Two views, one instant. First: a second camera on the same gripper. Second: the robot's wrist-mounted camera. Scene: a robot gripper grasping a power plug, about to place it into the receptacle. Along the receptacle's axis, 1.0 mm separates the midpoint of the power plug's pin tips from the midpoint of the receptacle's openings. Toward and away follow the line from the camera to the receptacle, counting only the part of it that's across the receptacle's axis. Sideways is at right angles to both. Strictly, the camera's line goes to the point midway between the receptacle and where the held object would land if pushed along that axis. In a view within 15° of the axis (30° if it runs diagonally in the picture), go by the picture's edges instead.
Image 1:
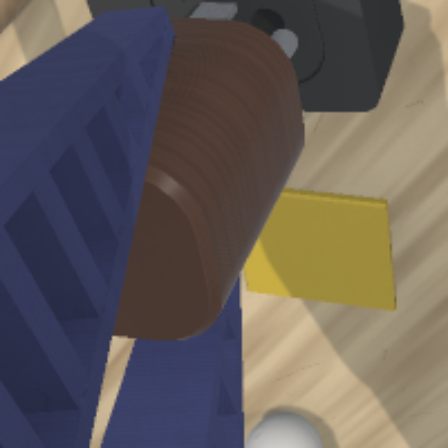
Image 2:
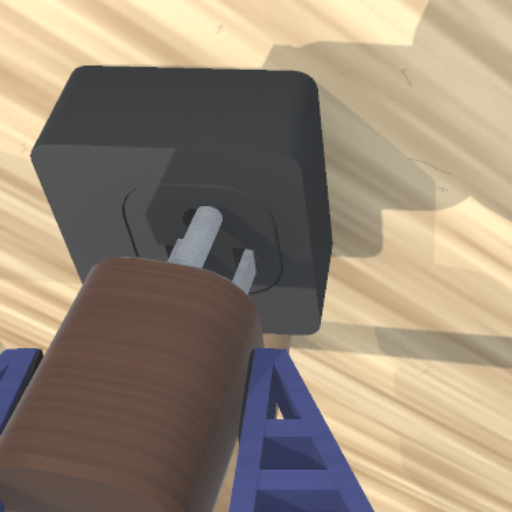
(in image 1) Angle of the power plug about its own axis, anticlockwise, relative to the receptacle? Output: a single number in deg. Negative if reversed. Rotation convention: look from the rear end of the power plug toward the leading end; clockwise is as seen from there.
-2
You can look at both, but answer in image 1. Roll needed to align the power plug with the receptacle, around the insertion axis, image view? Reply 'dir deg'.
ccw 2
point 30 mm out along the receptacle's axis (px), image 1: [166, 141]
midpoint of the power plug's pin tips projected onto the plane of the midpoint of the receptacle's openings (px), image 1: [255, 35]
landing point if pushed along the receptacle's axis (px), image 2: [215, 231]
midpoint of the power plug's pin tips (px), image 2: [214, 235]
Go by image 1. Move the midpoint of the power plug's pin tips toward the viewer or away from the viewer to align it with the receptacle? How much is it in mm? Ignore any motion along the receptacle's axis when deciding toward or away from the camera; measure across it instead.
0.3 mm toward
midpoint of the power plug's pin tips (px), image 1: [254, 38]
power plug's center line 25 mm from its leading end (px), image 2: [165, 349]
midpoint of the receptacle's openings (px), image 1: [236, 23]
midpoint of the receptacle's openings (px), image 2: [204, 242]
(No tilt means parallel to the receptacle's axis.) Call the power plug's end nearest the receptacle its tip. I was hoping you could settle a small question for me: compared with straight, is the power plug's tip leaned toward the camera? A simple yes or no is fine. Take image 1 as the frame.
No
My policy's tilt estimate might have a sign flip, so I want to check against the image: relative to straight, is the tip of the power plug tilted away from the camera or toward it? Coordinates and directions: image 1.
The tip is tilted away from the camera.
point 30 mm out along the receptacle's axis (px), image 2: [164, 382]
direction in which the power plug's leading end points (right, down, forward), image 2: [0.20, -0.70, 0.68]
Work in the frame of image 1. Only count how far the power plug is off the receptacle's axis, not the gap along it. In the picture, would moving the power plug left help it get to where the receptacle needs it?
Yes
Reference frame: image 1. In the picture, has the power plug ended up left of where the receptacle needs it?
No
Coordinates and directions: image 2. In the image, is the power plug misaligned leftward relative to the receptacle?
No
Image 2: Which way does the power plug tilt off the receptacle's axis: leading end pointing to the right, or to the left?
right
